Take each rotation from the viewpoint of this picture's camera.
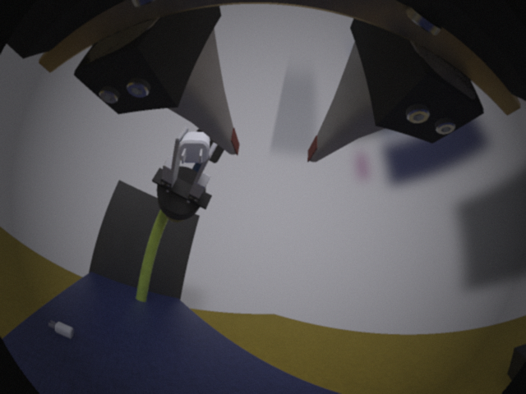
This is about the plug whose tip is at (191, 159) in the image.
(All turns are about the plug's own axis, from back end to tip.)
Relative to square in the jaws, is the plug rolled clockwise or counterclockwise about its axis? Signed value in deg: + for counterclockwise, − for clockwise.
+25

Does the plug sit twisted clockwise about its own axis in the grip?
no
